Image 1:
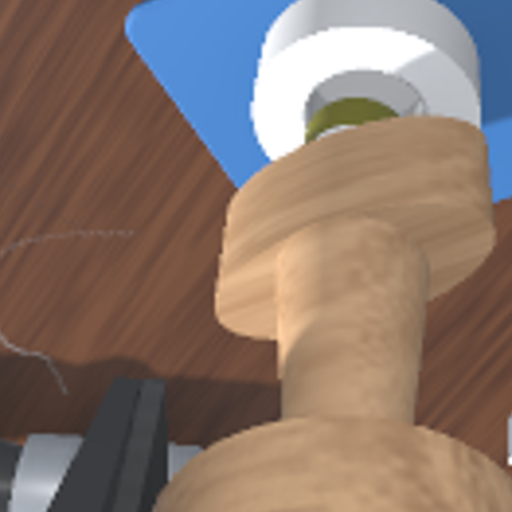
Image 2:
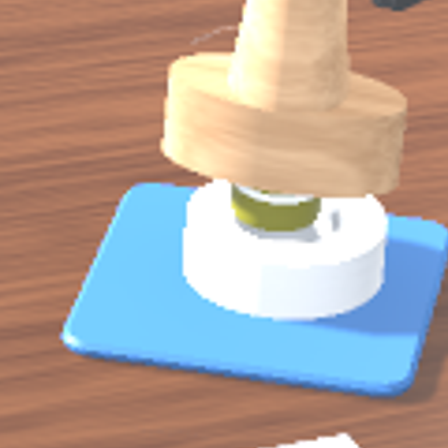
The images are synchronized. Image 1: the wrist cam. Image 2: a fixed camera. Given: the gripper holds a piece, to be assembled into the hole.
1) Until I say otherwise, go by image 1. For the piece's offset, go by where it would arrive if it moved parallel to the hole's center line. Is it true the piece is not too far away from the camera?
No
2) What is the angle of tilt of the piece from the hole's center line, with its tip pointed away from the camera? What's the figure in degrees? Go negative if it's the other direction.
0
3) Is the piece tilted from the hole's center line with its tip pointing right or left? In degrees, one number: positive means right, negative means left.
-2
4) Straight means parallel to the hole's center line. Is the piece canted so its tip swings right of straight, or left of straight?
Left
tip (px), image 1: (356,135)
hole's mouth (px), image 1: (366,118)
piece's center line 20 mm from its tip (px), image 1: (352,282)
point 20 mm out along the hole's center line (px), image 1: (355,261)
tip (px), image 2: (275,210)
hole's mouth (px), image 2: (287,217)
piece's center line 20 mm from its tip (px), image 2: (289,78)
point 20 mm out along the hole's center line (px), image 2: (296,83)
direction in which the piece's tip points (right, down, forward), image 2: [-0.11, 0.88, 0.46]
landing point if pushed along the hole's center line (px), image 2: (274,218)
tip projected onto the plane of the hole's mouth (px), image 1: (357,127)
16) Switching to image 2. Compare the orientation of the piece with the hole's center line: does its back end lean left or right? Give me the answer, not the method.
right
